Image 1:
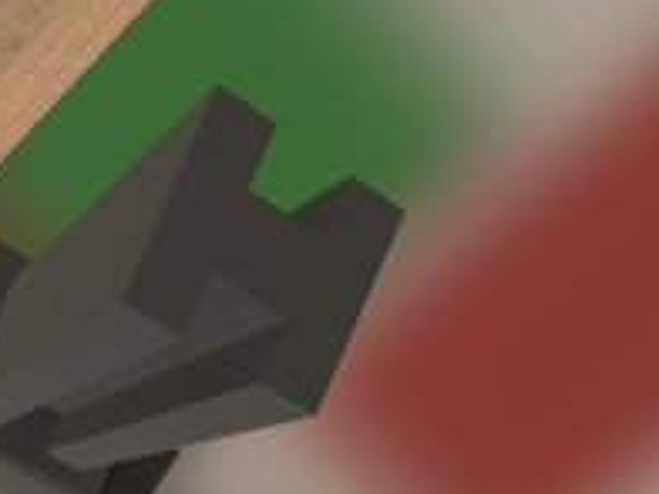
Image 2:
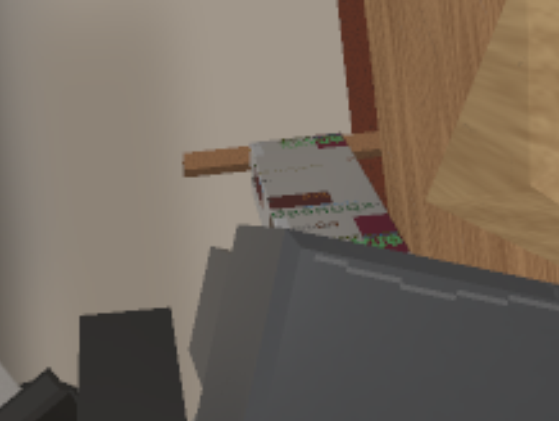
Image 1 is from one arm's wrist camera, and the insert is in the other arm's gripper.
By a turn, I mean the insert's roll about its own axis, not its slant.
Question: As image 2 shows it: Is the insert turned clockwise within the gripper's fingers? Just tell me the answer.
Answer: yes

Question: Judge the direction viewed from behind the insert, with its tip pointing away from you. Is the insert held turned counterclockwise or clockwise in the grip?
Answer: clockwise

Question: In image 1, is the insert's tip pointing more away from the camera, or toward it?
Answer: toward
